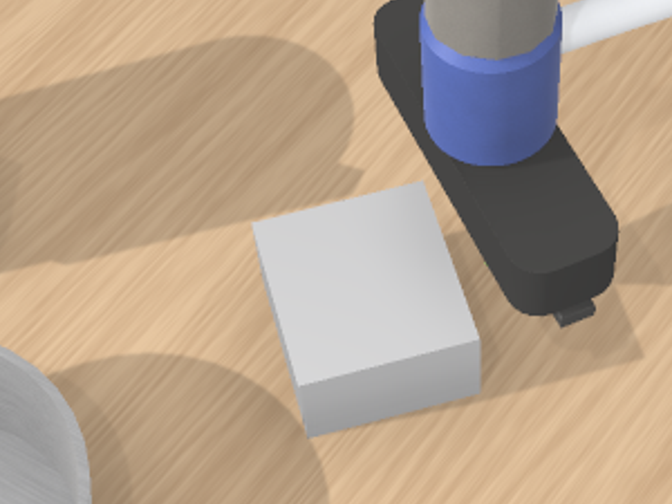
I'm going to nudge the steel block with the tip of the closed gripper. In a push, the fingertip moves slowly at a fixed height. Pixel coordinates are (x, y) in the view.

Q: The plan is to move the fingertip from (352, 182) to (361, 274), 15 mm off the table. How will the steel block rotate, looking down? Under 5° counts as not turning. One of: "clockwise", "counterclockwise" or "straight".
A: straight
